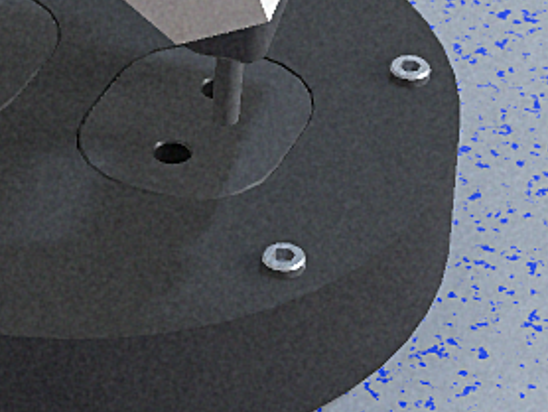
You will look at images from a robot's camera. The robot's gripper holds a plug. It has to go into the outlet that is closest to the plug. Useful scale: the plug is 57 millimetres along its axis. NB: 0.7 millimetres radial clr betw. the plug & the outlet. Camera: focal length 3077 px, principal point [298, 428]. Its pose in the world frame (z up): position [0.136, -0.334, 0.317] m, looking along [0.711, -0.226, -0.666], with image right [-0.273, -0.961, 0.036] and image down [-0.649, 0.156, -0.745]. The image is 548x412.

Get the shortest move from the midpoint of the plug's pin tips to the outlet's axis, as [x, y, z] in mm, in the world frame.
[1.4, 6.6, 0.0]
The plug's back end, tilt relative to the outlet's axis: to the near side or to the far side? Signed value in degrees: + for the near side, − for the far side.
3
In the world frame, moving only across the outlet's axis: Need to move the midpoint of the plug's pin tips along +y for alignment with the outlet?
Yes
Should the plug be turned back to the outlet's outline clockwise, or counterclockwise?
clockwise
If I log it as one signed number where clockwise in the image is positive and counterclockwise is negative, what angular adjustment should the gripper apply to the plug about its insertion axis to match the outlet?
9°
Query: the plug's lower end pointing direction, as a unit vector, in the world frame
[0.07, 0.03, -1.00]
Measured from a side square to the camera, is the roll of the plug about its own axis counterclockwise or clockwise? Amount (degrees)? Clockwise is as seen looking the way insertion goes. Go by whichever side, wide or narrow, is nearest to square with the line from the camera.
11° clockwise
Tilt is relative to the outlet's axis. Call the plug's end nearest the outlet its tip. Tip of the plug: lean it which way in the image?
Right
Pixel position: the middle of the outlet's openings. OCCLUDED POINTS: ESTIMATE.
[196, 119]
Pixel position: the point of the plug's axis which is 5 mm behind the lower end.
[241, 58]
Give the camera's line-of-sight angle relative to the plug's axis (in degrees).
52
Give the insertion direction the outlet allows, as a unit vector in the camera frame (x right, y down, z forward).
[-0.04, 0.75, 0.67]
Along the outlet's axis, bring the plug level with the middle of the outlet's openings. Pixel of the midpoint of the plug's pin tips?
[238, 118]
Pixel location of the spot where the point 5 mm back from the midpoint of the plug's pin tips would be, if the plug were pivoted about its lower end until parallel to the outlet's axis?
[239, 57]
